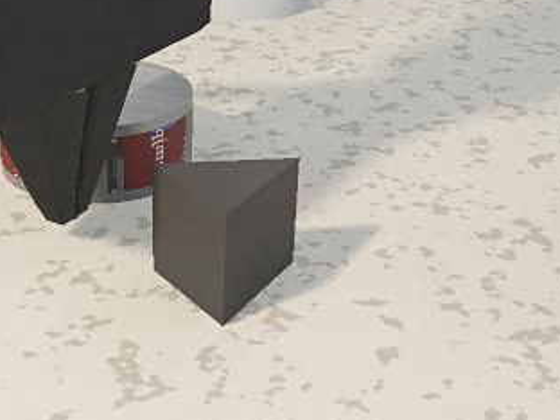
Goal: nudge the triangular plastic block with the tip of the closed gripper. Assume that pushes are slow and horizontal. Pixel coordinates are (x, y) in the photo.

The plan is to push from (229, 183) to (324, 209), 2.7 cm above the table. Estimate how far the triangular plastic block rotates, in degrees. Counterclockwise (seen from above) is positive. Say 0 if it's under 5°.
-33
